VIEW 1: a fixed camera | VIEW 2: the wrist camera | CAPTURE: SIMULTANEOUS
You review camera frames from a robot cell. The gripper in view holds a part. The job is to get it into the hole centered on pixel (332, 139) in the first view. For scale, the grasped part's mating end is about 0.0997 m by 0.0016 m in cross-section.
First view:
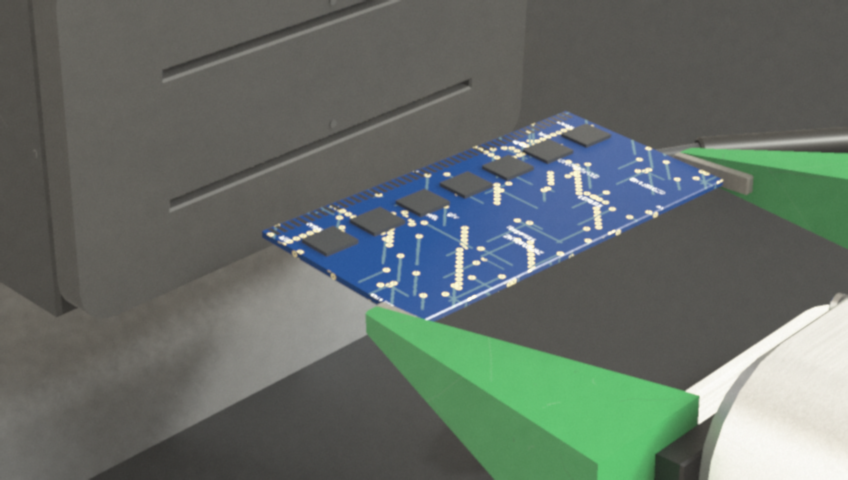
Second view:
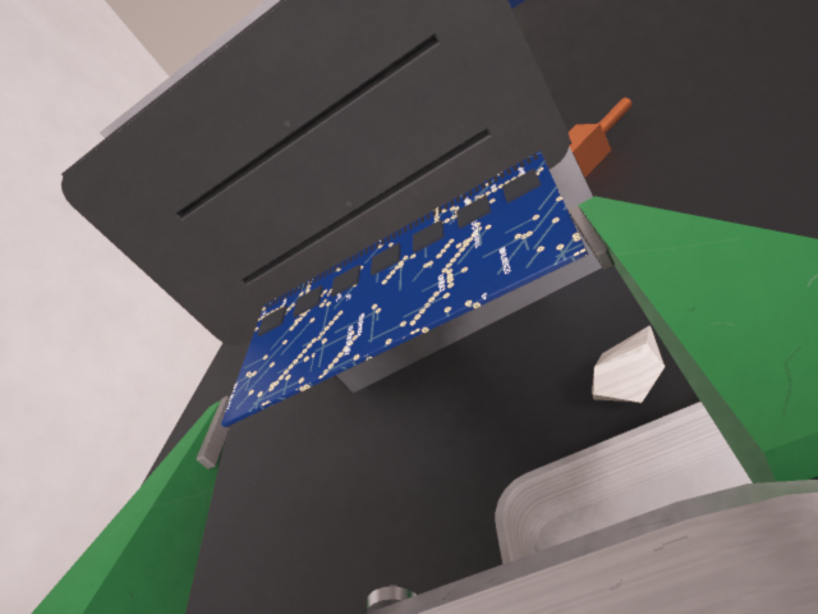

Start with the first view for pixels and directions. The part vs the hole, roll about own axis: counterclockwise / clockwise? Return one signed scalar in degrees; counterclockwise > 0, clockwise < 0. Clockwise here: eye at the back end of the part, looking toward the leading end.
0

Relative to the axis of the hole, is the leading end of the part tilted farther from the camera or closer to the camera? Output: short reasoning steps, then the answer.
If it were straight, the part would be seen about 52° from end-on
It's seen about 50° from end-on
Its back end leans 52 - 50 = 2° closer to the camera, so its leading end points farther from the camera
=> Farther

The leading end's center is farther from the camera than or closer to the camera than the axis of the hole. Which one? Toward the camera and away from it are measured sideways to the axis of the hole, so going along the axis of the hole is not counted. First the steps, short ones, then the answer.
The first view: leading end at (424, 169), hole at (332, 139)
The second view: leading end at (389, 237), hole at (356, 213)
Let g be the gap along the axis, d the offset away from the first view's camera, and s the offset downward in the first view
s ≈ -2.5 mm
In the first view it looks 23.1 mm out along the axis: 0.76 g + 0.65 d = 23.1
In the second view it looks 10.6 mm across the axis (right is positive): 0.99 d + 0.1 s = 10.6
Solving: g = 21.0 mm, d = 11.0 mm
=> Farther
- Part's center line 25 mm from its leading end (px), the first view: (497, 206)
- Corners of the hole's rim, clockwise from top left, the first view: (178, 198), (464, 82), (464, 89), (179, 206)
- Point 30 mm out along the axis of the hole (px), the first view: (421, 179)
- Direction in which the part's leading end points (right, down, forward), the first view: [-0.68, -0.37, 0.63]
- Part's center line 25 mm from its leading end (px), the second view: (386, 284)
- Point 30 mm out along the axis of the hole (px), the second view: (352, 258)
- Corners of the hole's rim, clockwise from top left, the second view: (246, 278), (480, 133), (483, 139), (250, 282)
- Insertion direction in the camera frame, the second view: [-0.04, -0.58, 0.81]
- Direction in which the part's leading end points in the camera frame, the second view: [0.01, -0.61, 0.80]
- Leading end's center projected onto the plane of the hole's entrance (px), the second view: (389, 207)
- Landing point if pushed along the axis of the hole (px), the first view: (362, 142)

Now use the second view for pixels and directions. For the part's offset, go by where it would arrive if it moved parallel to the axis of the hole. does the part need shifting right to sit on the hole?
no

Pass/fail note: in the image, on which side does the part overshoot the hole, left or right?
Right
